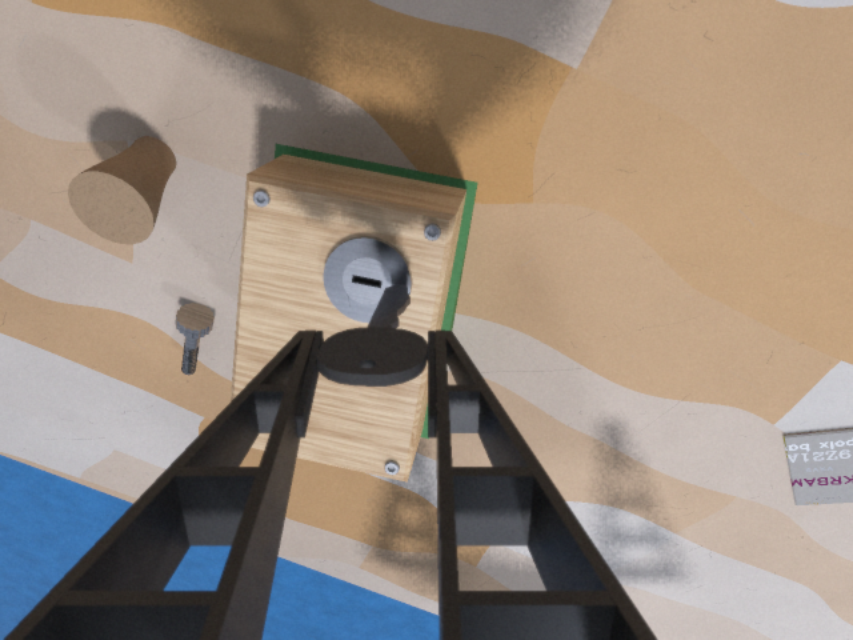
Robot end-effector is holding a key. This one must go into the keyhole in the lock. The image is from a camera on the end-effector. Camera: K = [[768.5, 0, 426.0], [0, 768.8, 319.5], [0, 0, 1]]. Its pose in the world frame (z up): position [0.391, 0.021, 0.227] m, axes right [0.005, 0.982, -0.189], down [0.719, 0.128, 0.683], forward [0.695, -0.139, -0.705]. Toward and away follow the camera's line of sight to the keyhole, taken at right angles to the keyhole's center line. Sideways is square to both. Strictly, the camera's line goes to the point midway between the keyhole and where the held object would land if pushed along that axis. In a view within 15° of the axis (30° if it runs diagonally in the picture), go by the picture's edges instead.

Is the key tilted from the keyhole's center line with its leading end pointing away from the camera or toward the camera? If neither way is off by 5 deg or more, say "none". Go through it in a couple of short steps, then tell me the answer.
If it were straight, the key would be seen about 22° from end-on
It's seen about 23° from end-on
Its tail end leans 23 - 22 = 1° away from the camera, so its leading end points toward the camera
Final answer: none
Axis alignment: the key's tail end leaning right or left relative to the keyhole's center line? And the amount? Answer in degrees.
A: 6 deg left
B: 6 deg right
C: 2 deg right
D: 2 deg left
C
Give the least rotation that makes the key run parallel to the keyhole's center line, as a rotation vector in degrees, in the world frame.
[1, -2, 0]
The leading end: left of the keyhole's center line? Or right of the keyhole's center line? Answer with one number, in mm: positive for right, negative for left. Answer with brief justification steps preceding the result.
Leading end at [401, 287], keyhole at [366, 281]
Gap along the axis ≈ 1.2 mm
Pushed straight in, it lands at [402, 286]
Its miss has a component of 33.2 px right
Scale that way ≈ 3.53 px/mm
Offset = 33.2 / 3.53 = 9.4 mm
Final answer: 9.4
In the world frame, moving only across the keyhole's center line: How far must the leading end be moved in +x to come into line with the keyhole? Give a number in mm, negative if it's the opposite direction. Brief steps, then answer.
Move right ≈ -9.4 mm, along [0.42, 0.90, 0.13]
Move away from the camera ≈ 4.3 mm, along [0.83, -0.43, 0.36]
x: -9.4 × 0.42 + 4.3 × 0.83 = -0.4 mm
Final answer: -0.4
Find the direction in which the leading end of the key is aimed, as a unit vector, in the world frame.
[0.34, -0.06, -0.94]
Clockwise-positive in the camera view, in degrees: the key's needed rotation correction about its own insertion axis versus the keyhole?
9°
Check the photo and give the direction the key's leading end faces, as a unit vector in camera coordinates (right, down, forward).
[0.12, -0.40, 0.91]
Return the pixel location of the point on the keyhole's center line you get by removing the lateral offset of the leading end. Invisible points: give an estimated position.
[365, 282]
